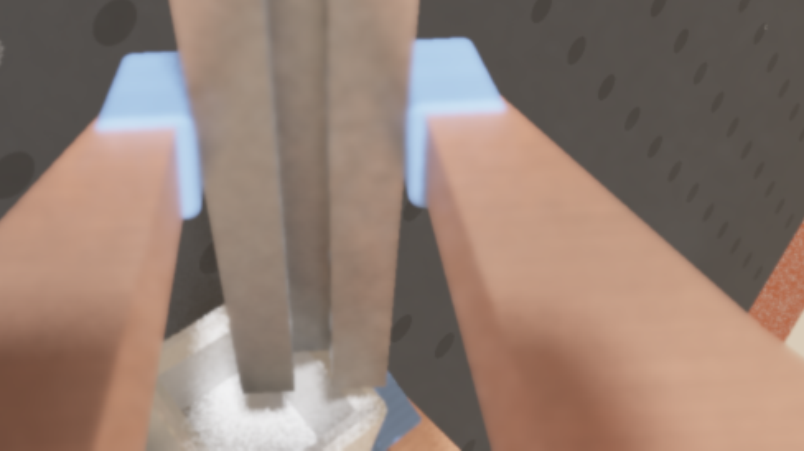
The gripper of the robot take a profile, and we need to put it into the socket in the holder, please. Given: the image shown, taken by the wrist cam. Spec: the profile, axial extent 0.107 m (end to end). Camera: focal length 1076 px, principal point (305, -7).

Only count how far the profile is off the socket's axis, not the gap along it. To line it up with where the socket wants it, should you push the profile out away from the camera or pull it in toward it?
Pull in

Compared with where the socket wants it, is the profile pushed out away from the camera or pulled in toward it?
Pushed out

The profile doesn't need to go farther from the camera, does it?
No, it doesn't.

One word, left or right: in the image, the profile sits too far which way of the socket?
right

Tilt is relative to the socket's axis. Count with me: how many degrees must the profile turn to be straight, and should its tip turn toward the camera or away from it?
8.3 degrees, toward the camera.

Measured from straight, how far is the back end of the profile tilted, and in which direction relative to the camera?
8.3°, toward the camera

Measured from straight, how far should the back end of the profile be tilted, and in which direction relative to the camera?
8.3°, away from the camera

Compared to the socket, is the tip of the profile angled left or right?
Right.

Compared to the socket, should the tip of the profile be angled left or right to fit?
Left.
